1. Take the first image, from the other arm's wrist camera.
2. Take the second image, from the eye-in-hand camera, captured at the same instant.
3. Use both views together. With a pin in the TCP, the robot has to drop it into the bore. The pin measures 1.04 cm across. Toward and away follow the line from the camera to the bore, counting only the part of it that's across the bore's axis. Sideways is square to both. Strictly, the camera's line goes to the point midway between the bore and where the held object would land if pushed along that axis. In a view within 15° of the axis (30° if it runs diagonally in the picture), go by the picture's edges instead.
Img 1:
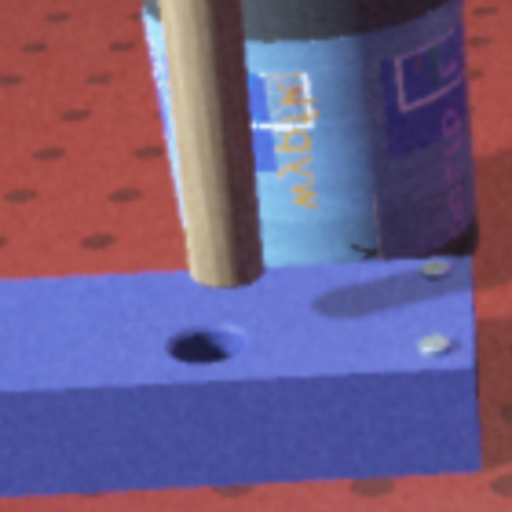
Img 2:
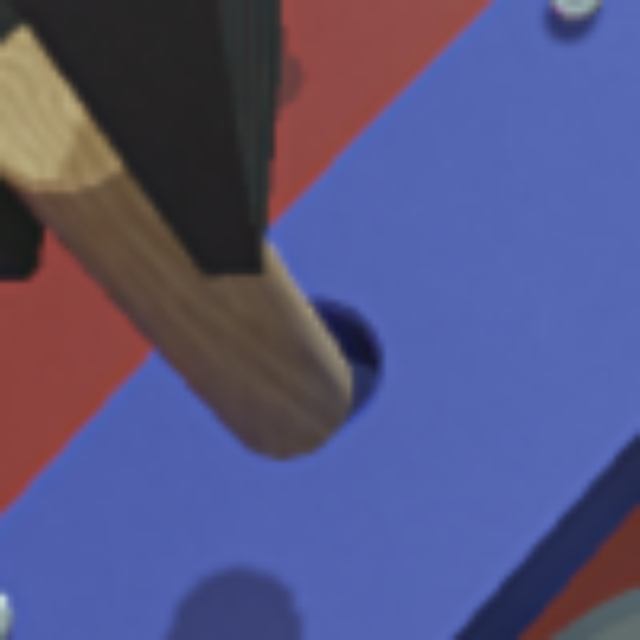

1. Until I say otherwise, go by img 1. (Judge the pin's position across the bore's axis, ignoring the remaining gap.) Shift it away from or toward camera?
Toward
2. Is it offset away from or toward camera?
Away
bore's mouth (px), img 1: [207, 343]
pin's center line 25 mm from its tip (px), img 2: [215, 301]
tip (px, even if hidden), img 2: [286, 395]
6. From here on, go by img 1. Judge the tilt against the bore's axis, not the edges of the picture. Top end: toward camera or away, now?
away
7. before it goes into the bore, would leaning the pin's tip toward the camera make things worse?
yes
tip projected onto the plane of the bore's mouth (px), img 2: [306, 430]
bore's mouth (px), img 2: [310, 368]
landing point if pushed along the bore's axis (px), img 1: [237, 330]
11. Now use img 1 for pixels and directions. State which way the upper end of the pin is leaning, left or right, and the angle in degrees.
Right, 3.9 degrees
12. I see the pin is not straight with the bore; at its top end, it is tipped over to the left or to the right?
It is tipped to the right.
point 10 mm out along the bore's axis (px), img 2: [287, 324]
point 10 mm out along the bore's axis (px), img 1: [195, 277]
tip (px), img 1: [228, 275]
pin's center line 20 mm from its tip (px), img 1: [213, 132]
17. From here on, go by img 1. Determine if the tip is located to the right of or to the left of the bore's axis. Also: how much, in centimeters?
0.45 cm right
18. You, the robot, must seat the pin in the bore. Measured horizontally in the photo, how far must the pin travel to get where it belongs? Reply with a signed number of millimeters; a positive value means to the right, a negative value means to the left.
-4.5 mm
